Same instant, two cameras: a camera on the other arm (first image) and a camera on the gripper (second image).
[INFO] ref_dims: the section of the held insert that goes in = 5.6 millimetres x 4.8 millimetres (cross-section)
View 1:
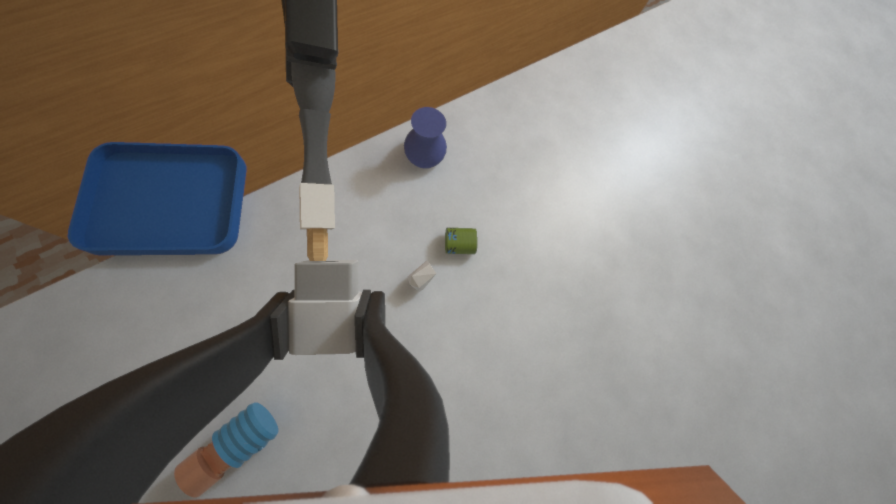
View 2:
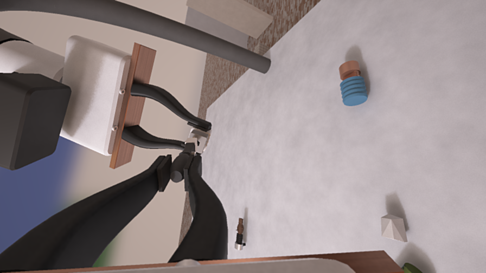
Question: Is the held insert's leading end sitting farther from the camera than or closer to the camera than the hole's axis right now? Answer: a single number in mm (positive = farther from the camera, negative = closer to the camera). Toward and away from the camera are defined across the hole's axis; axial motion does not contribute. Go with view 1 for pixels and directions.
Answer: -2
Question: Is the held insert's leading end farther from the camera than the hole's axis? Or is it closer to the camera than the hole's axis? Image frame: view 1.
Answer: closer
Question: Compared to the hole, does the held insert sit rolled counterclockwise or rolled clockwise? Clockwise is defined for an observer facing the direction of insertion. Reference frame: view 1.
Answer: counterclockwise
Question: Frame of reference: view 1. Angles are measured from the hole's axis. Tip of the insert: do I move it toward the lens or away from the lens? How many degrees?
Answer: Away from the lens, 3°
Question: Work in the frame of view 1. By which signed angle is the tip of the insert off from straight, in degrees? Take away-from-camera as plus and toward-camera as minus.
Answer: -3°
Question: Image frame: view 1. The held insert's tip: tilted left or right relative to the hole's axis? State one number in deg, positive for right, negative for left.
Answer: 1
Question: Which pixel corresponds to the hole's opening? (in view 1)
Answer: [328, 261]
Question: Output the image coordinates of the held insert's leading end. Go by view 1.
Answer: [317, 261]
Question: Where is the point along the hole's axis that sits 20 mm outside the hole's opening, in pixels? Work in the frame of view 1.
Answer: [328, 191]
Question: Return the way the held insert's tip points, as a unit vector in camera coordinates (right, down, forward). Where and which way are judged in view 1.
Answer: [0.02, 1.00, -0.01]
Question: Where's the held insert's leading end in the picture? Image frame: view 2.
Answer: [194, 139]
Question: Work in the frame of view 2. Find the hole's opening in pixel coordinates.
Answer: [196, 143]
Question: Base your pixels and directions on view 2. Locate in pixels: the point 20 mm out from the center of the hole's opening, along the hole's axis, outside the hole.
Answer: [191, 151]
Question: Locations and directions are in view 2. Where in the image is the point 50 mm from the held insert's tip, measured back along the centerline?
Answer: [182, 164]
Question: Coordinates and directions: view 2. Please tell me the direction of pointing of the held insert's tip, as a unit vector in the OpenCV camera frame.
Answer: [-0.10, -0.27, 0.96]
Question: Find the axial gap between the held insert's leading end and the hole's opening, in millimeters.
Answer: 0 mm
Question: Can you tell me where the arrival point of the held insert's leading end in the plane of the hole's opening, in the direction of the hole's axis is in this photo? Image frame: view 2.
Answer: [194, 139]
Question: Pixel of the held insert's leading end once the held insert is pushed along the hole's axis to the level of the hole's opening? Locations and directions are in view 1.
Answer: [317, 261]
